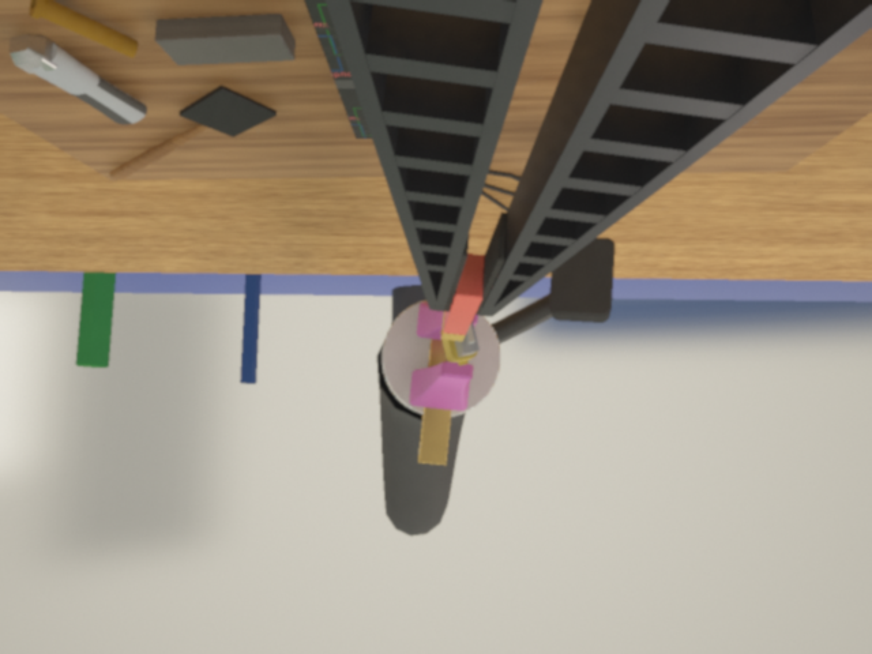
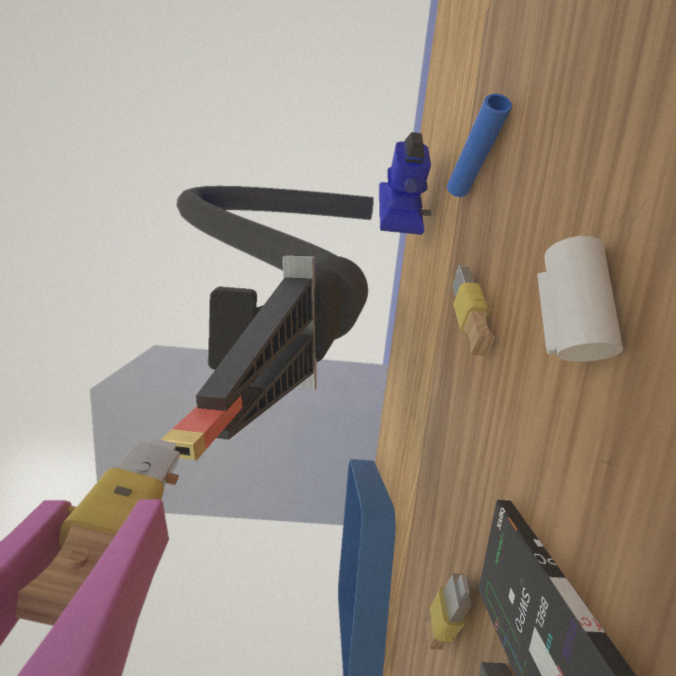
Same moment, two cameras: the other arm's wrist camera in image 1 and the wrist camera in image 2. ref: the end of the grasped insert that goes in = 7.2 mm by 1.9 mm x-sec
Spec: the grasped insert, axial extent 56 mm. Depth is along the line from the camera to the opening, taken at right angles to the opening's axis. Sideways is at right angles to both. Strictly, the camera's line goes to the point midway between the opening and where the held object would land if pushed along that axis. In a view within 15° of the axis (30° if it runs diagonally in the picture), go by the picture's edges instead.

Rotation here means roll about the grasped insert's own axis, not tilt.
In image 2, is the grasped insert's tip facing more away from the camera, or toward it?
Away

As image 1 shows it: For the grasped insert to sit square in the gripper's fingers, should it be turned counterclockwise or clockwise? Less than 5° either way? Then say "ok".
Clockwise

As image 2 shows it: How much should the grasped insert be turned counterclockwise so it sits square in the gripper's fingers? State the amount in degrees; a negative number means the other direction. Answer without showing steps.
19
